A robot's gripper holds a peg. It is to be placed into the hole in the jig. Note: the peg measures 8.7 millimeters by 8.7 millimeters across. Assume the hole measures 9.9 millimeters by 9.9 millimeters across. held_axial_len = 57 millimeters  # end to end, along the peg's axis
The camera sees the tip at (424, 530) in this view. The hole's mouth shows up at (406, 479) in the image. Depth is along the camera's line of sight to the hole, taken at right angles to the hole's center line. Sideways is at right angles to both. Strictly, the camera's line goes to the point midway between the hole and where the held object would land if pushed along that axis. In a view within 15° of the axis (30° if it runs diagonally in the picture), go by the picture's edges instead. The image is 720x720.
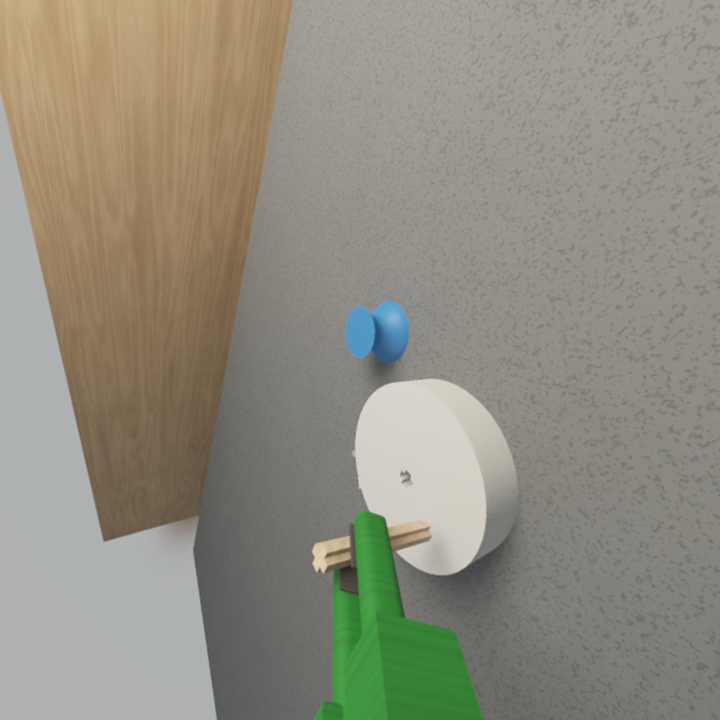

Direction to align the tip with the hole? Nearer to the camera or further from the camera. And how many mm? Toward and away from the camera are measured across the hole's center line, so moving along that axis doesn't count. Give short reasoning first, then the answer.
Tip at (424, 530), hole at (406, 479)
Gap along the axis ≈ 11.5 mm
Pushed straight in, it lands at (441, 522)
Its miss has a component of 17.3 px nearer to the camera
Scale that way ≈ 1.28 px/mm
Offset = 17.3 / 1.28 = 13.5 mm
Final answer: Further, 13.5 mm
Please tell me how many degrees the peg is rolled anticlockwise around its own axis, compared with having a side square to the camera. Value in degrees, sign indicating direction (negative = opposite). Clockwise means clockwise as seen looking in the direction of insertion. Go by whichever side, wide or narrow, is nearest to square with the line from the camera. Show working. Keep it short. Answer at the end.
Across its tip, its midline runs from (418, 522) to (430, 538)
Square to the camera, that would run from (421, 519) to (427, 541)
So it's rolled about 33° anticlockwise
Final answer: 33
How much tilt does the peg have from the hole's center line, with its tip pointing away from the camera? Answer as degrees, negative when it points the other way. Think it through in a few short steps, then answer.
If it were straight, the peg would be seen about 52° from end-on
It's seen about 40° from end-on
Its back end leans 52 - 40 = 12° nearer to the camera, so its tip points further from the camera
Final answer: 12
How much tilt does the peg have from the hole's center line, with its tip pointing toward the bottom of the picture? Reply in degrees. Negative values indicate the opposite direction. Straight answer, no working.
7
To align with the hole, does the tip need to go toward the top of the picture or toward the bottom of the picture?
Up
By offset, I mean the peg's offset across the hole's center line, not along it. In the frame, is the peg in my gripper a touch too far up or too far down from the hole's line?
down
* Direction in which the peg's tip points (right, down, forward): [0.75, 0.16, 0.64]
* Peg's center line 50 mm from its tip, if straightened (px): (326, 576)
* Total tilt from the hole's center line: 13 degrees
